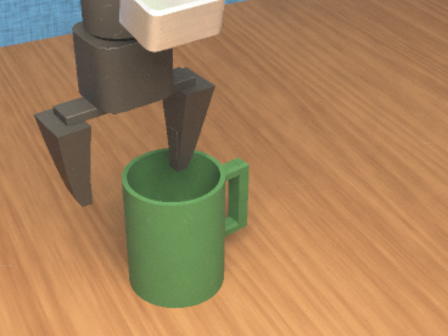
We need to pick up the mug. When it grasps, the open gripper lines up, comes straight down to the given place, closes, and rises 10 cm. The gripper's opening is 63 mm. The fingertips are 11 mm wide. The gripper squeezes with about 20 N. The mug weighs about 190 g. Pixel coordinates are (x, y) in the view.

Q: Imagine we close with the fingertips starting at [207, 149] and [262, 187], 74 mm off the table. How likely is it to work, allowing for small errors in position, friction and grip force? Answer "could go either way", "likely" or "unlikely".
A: could go either way
